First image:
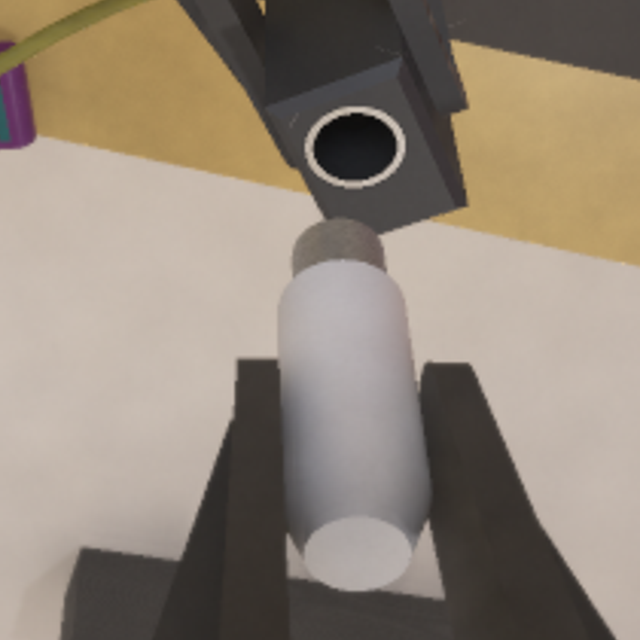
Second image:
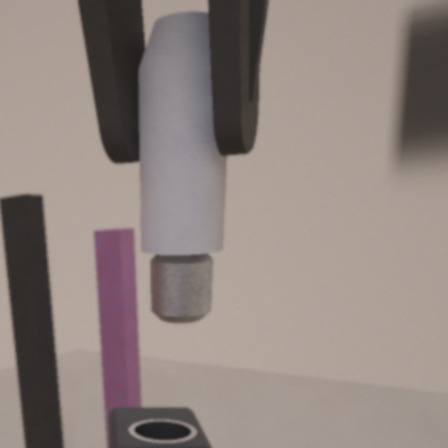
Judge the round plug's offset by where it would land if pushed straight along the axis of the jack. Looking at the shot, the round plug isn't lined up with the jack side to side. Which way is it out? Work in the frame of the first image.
Left
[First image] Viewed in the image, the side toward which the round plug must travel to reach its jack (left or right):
Right
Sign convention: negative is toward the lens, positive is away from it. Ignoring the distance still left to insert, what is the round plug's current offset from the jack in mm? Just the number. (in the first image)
-2
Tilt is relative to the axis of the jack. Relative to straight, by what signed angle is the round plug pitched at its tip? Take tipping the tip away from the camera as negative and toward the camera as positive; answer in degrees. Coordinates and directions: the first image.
-6°
